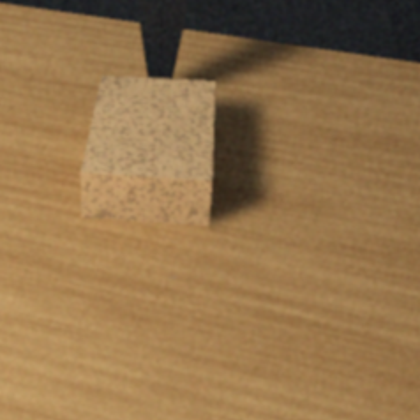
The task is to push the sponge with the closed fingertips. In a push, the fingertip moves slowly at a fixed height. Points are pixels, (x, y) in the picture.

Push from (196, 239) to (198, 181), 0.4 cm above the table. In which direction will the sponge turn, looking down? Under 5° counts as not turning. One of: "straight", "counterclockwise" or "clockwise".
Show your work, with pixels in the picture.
In the picture, it goes mostly up.
The center of mass is at (151, 145). Projected to the push's height, it's at (151, 159).
The push's line passes right of the center of mass.
Pushing up, right of the center of mass, turns it counterclockwise.
Answer: counterclockwise
